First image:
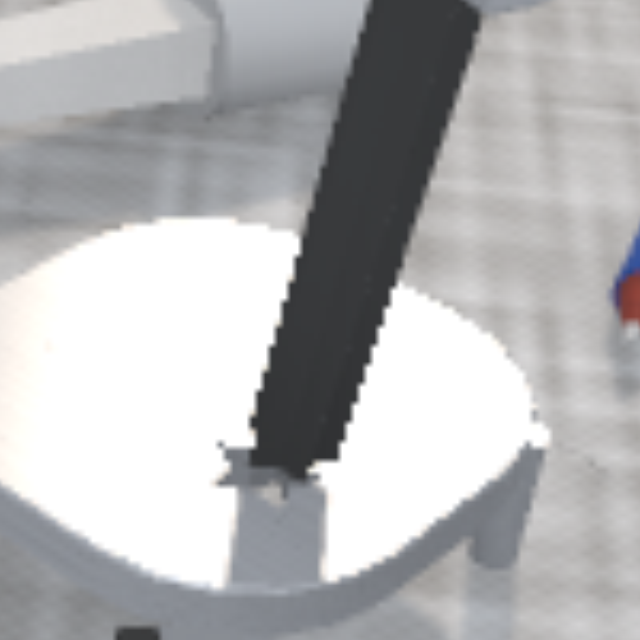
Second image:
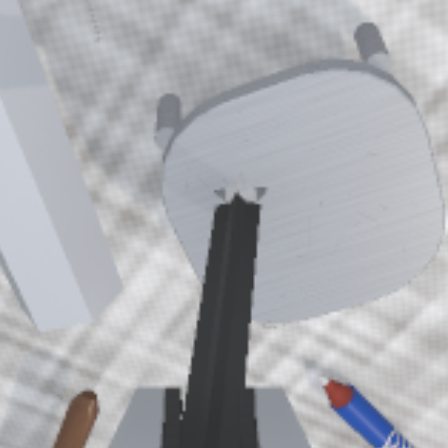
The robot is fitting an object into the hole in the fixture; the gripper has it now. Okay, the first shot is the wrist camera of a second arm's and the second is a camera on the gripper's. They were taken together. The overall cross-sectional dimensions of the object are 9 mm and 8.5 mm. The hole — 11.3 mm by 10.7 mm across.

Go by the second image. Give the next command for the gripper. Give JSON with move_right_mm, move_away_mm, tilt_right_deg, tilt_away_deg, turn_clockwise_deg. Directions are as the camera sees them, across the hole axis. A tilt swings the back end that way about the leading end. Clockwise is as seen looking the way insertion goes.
{"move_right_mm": 0.6, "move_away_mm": -1.9, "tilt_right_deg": 6, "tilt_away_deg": -2, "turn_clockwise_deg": 3}
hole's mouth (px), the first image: (263, 470)
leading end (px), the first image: (286, 456)
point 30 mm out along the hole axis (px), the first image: (310, 190)
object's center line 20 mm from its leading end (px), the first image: (338, 285)
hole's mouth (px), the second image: (241, 197)
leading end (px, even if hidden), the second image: (238, 209)
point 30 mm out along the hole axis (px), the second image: (247, 287)
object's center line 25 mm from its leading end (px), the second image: (229, 288)
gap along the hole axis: 1 mm
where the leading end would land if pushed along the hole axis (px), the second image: (238, 205)
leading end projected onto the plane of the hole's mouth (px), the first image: (284, 468)
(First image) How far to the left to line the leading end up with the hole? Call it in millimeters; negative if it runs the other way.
+2
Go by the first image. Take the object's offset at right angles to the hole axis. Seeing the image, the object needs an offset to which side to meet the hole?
The left
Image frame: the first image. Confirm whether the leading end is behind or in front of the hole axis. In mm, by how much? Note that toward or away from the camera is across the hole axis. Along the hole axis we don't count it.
behind, 1 mm
